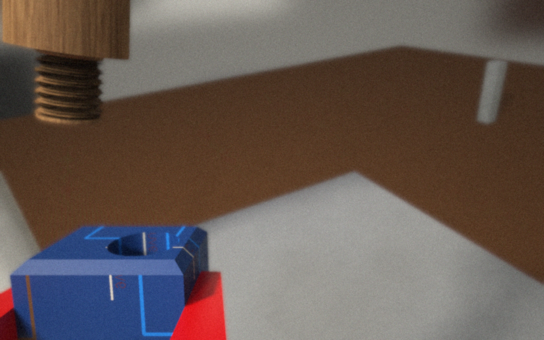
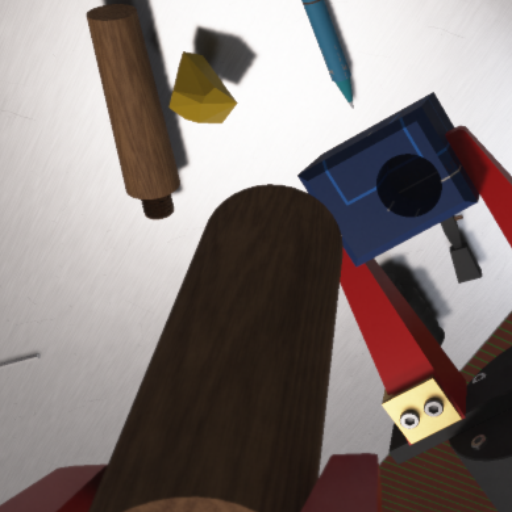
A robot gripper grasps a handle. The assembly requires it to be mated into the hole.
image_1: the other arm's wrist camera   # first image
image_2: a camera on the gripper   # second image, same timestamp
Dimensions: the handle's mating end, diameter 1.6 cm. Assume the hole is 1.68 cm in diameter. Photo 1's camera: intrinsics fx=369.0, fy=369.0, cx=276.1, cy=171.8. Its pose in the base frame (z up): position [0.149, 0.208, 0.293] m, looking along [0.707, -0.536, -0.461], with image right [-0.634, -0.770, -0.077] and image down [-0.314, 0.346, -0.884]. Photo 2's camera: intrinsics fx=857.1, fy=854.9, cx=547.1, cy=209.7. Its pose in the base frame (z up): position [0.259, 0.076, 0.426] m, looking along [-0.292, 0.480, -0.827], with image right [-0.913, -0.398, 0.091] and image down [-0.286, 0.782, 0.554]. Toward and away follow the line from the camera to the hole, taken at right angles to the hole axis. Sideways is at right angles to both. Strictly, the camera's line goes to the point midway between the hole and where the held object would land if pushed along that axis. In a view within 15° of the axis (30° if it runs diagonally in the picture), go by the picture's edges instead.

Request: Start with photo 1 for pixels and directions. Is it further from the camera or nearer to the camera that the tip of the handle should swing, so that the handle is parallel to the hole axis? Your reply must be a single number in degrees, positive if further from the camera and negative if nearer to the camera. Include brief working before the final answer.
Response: Tip at [70, 119]
20 mm back along its center line: [70, 39]
If it were straight, that would be at [63, 39]
The difference has a component of 2.7 px nearer to the camera
At about 0.76 px/mm, that's 2.7 / 0.76 = 3.6 mm
Its rear end leans asin(3.6 / 20) = 10° that way, so its tip points further from the camera
=> -10
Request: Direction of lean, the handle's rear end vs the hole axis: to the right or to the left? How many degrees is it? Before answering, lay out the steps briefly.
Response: Tip at [70, 119]
20 mm back along its center line: [70, 39]
If it were straight, that would be at [63, 39]
The difference has a component of 8.6 px to the right
At about 4.55 px/mm, that's 8.6 / 4.55 = 1.9 mm
Its rear end leans asin(1.9 / 20) = 5° that way, so its tip points to the left
=> right, 5 degrees
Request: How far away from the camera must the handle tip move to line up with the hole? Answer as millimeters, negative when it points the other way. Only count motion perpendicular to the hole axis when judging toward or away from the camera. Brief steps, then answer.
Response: Photo 1: tip at [70, 119], hole at [144, 243]
Photo 2: tip at [280, 222], hole at [409, 185]
Let g be the gap along the axis, d the offset away from photo 1's camera, and s the offset to the right in photo 1
s ≈ -14.9 mm
In photo 1 it looks 34.4 mm out along the axis: 0.94 g + 0.33 d + 0.03 s = 34.4
In photo 2 it looks -20.3 mm across the axis (right is positive): -1.0 d + 0.08 s = -20.3
Solving: g = 30.4 mm, d = 19.1 mm
=> -19.1
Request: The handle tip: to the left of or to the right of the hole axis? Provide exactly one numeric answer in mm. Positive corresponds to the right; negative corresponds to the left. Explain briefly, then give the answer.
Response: Tip at [70, 119], hole at [144, 243]
Gap along the axis ≈ 30.2 mm
Pushed straight in, it lands at [80, 229]
Its miss has a component of 62.6 px to the left
Scale that way ≈ 4.2 px/mm
Offset = 62.6 / 4.2 = 14.9 mm
=> -14.9
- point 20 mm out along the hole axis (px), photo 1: [139, 163]
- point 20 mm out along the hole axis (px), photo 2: [396, 206]
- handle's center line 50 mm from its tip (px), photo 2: [257, 314]
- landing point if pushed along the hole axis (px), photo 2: [314, 188]
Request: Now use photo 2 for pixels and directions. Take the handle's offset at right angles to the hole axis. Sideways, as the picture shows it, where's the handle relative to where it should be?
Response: Too far left
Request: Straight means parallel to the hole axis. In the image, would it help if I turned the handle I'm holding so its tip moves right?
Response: Yes
